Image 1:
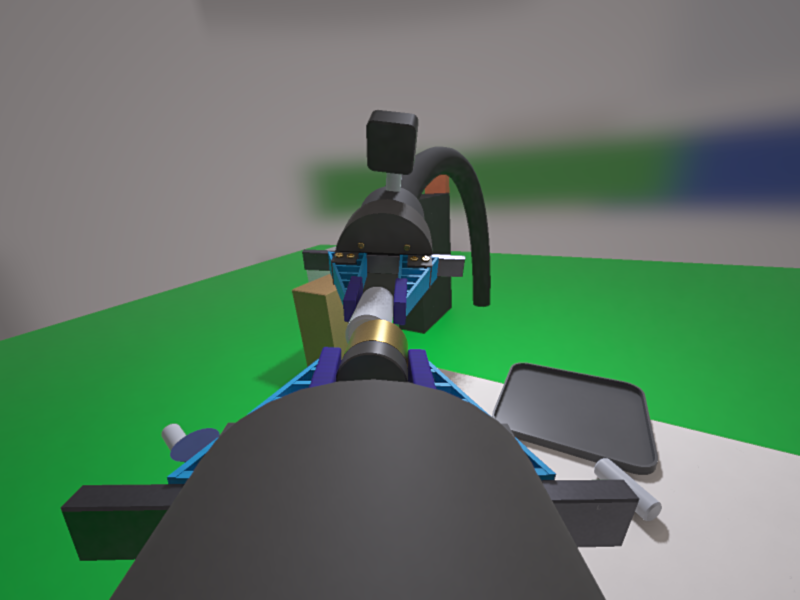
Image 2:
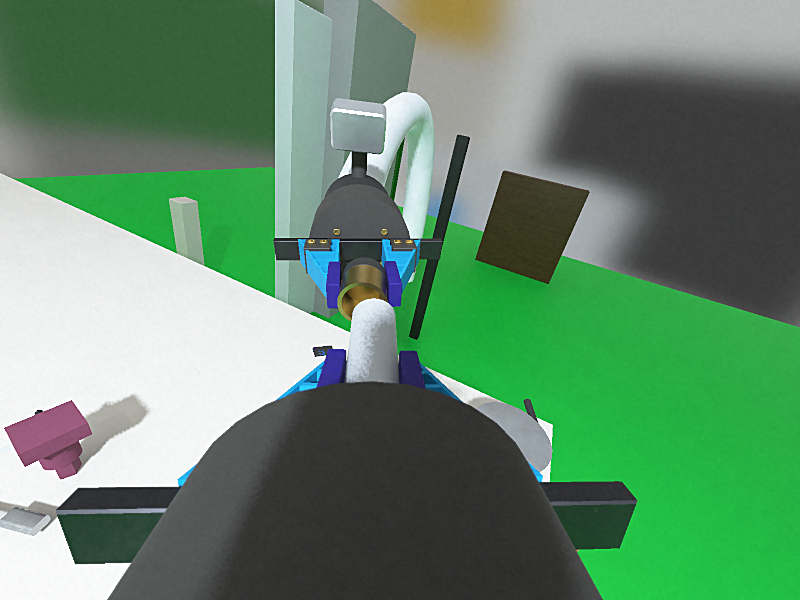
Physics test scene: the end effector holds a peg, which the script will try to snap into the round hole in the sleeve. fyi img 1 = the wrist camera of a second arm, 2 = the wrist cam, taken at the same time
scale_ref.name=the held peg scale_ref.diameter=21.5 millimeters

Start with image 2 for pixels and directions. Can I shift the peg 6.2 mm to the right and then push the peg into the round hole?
Not yet. That move goes the wrong way. Tilt the peg's rear end 2 deg toward the viewer, pivoting on its tip. Move the peg 6.2 mm to the left. Then guide it straight in.

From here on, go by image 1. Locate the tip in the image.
(367, 337)

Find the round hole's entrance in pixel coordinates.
(378, 346)

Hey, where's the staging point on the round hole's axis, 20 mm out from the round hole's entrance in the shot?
(382, 328)

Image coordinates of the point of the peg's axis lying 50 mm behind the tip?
(376, 304)

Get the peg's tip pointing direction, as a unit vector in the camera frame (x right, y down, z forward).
[-0.02, 0.28, -0.96]

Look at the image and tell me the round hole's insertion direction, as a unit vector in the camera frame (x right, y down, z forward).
[-0.02, 0.32, -0.95]

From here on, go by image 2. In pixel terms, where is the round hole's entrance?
(362, 304)

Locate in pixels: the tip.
(374, 314)

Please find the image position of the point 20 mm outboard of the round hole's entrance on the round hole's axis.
(360, 326)

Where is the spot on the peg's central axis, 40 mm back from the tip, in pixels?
(372, 373)

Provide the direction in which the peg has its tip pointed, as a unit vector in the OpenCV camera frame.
[-0.05, -0.55, 0.83]

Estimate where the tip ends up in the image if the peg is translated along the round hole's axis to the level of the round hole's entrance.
(374, 304)

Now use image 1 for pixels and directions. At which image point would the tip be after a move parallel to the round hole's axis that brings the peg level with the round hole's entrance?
(364, 346)

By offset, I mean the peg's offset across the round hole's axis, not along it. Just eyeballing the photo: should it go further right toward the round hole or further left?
It should go further right.

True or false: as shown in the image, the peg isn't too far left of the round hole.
False

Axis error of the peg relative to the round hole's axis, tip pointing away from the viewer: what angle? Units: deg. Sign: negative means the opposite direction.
-2

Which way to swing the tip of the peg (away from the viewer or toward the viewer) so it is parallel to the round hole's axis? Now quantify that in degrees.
away, 2 deg
